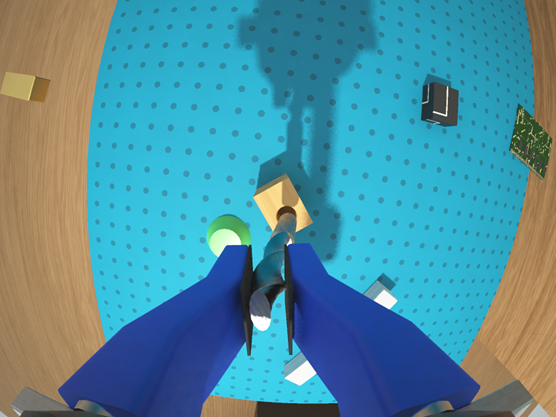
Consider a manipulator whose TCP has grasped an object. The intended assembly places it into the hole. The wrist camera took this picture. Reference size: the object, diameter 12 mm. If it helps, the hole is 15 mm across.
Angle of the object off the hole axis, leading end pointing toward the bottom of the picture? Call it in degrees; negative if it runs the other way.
4
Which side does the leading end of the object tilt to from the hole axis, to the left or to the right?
right
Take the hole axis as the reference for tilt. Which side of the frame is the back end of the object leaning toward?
Left
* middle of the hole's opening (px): (286, 216)
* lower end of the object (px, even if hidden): (288, 221)
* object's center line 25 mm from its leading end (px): (285, 229)
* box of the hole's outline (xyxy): [276, 206, 296, 225]
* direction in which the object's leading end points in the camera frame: [0.10, -0.15, 0.98]
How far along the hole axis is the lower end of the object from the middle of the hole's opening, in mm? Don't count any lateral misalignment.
Hard to tell from nearly end-on: probably 3 to 24 mm. A side view would help.
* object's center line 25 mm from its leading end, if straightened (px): (290, 232)
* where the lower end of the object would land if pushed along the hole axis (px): (286, 214)
